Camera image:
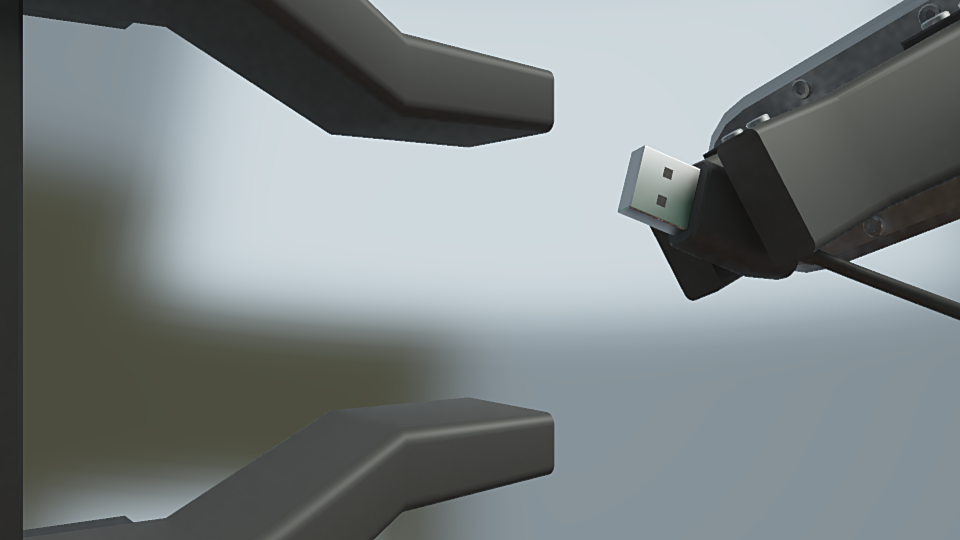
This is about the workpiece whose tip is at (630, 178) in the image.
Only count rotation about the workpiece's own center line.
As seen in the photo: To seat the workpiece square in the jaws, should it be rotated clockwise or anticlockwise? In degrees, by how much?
Anticlockwise, 13.5°

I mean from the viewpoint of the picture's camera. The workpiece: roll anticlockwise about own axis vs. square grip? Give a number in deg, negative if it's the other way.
-13.5

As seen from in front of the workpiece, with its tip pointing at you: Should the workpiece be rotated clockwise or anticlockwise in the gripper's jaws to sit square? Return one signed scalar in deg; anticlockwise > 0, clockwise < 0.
13.5
